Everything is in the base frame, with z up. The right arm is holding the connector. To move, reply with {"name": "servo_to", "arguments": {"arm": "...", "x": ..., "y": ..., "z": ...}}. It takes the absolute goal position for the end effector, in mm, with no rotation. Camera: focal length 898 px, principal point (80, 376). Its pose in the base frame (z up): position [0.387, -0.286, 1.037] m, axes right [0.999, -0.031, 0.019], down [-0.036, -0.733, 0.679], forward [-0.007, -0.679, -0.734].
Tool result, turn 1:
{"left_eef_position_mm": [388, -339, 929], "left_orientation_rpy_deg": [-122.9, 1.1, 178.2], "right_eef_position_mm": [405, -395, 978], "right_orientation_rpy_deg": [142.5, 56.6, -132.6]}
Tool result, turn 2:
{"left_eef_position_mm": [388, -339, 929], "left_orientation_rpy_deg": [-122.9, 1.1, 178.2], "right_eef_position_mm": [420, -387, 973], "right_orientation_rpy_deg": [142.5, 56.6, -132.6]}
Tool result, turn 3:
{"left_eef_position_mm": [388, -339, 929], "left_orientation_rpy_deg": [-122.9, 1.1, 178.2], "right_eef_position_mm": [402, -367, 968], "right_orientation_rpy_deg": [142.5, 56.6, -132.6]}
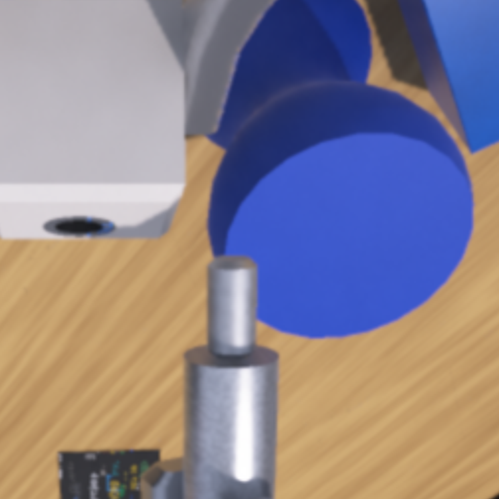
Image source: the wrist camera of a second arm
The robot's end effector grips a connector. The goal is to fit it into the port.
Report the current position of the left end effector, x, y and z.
[388, -339, 929]
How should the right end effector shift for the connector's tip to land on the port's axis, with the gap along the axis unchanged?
{"name": "servo_to", "arguments": {"arm": "right", "x": 385, "y": -375, "z": 960}}
